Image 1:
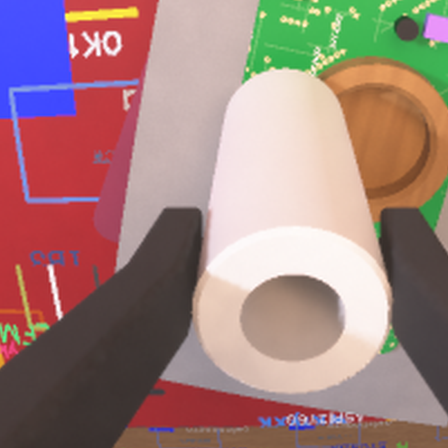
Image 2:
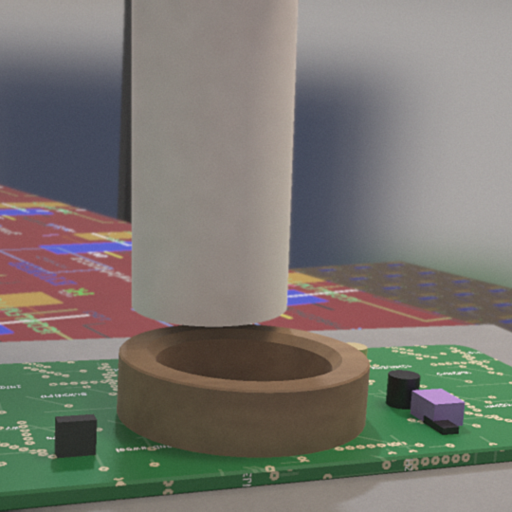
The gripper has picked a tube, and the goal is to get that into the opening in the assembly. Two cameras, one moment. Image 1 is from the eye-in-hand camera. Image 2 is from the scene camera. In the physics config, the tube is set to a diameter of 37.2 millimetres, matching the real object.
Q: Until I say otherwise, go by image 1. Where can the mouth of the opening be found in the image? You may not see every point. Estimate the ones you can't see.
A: (373, 146)
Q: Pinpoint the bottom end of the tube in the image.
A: (284, 126)
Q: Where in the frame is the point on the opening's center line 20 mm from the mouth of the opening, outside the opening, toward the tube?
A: (380, 167)
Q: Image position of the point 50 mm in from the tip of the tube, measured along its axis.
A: (287, 193)
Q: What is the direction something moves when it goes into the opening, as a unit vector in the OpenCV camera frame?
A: [0.00, -0.29, 0.96]
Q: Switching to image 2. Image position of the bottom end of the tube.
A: (209, 304)
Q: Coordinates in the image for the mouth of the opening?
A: (244, 352)
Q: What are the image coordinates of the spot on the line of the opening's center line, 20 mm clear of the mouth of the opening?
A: (250, 260)
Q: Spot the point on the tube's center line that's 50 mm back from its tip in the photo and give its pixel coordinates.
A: (213, 94)
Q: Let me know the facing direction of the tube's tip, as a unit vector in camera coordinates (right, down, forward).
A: [-0.03, 0.98, 0.22]
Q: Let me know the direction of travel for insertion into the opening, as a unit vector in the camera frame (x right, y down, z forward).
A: [-0.06, 0.98, 0.17]
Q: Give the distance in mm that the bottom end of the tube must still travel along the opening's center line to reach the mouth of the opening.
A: 3.8 mm
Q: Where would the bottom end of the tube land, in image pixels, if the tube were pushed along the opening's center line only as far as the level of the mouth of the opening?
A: (208, 320)
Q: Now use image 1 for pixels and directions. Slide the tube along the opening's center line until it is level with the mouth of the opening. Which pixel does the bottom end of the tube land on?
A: (284, 123)
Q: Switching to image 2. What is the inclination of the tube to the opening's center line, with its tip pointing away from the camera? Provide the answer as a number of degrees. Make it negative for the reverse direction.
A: 3
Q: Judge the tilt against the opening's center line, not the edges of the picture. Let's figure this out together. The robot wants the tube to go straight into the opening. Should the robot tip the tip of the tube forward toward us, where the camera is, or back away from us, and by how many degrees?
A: Forward toward us, 3 degrees.
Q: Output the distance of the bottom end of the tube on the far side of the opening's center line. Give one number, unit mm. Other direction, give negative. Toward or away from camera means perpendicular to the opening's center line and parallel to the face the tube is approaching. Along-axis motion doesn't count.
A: 28.2
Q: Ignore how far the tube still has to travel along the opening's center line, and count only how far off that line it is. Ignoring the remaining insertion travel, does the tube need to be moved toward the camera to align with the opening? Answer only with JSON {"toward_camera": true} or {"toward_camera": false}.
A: {"toward_camera": true}
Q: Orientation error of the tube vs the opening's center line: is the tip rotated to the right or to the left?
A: Right
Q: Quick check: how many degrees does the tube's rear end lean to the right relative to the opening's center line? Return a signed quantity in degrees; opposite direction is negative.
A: -2
